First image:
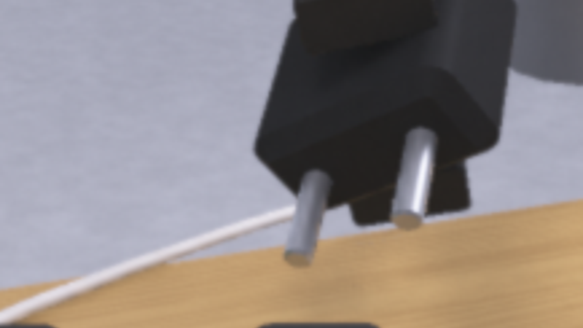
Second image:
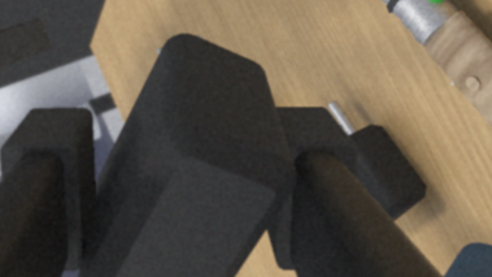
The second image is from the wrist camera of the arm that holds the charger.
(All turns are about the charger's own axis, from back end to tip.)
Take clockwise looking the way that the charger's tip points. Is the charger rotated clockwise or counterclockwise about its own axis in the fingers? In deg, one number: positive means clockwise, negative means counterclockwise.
25
